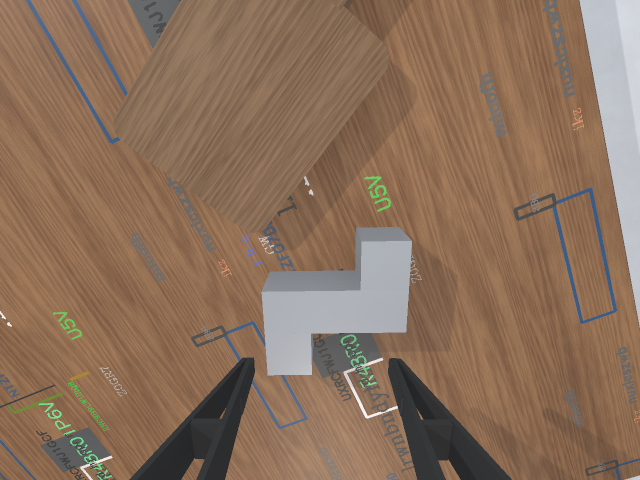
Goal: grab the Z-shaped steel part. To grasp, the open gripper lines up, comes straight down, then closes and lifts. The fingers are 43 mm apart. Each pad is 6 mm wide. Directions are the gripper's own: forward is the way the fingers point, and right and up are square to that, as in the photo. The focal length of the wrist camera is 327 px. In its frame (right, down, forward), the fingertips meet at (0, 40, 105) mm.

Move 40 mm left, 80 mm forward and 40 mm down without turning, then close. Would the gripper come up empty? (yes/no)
yes

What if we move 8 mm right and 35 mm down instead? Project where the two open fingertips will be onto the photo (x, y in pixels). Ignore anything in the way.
(284, 450) and (406, 451)

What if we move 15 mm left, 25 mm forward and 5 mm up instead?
(228, 312) and (339, 312)

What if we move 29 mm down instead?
(259, 435) and (383, 436)
